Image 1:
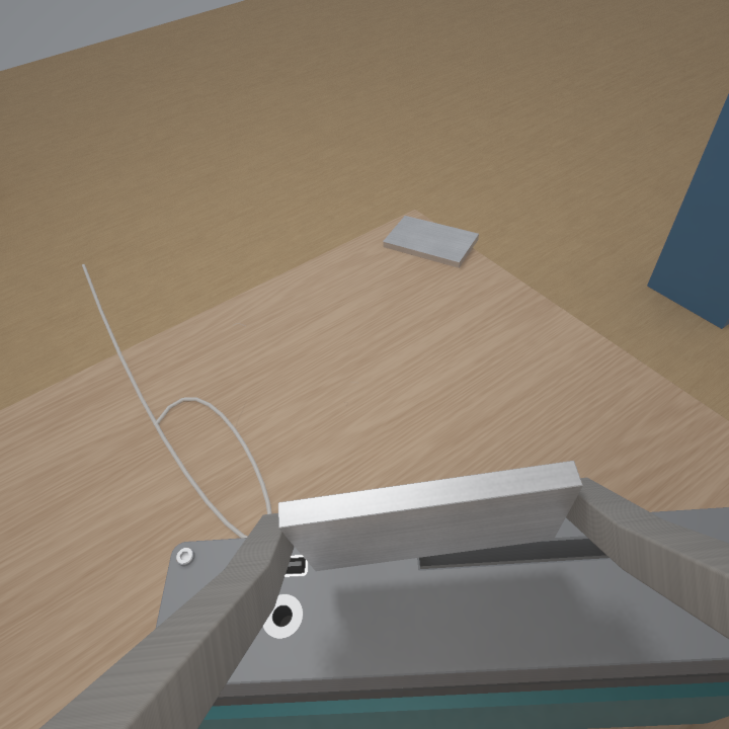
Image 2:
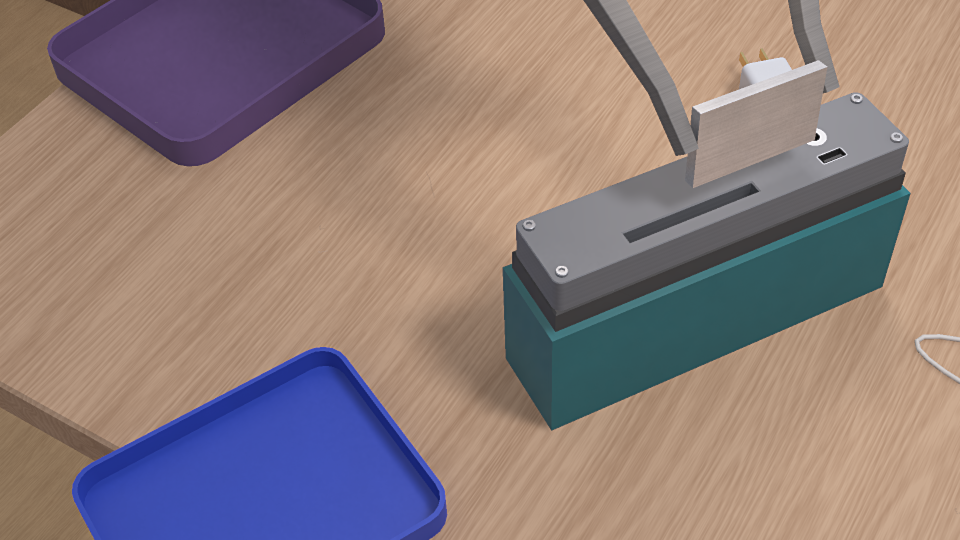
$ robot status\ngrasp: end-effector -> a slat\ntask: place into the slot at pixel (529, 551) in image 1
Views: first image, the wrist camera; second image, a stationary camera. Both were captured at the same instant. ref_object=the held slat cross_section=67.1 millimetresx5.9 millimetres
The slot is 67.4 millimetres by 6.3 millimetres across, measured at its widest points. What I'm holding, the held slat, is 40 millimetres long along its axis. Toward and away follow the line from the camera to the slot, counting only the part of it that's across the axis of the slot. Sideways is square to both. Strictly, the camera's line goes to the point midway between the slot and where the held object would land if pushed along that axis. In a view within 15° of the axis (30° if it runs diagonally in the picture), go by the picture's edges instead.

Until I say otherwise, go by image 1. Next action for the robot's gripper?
Swing the slat's upper end 6.6° further from the camera, pivoting on its leading end. Twist it 3.0° clockwise, as seen from its upper end. Shift the slat 2.74 cm to the right and 1.37 cm further from the camera. Then push it straight in.
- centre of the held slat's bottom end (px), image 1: (431, 545)
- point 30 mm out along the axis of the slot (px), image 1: (547, 508)
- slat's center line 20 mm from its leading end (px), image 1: (428, 522)
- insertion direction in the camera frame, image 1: [0.09, 0.65, 0.75]
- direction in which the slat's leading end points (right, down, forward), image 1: [0.14, 0.57, 0.81]
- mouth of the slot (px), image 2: (691, 211)
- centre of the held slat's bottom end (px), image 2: (750, 160)
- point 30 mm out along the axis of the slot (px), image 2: (697, 163)
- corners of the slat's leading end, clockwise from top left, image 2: (684, 181), (806, 133), (814, 140), (692, 188)
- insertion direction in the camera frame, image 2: [0.04, 0.65, 0.76]
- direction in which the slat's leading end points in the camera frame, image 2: [0.03, 0.74, 0.68]
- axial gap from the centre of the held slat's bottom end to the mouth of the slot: 1.57 cm
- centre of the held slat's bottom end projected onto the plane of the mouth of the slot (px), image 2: (746, 185)
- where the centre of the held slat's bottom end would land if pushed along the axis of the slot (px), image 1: (430, 565)
